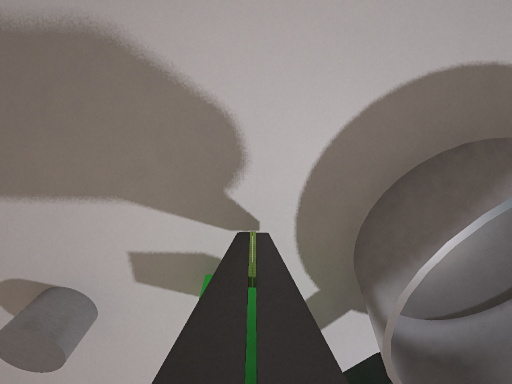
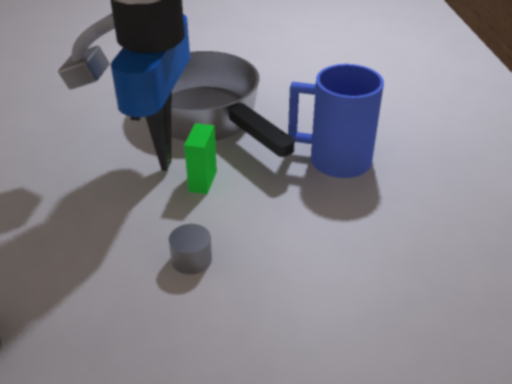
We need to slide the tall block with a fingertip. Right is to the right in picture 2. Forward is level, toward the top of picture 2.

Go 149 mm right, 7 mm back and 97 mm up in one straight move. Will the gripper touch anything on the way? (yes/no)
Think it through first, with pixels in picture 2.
Path of the gripper's tip: (166, 167) to (301, 96)
Height above the table: 6 mm to 104 mm
After 37 mm, a finger hits the tall block at (189, 135).
Answer: yes
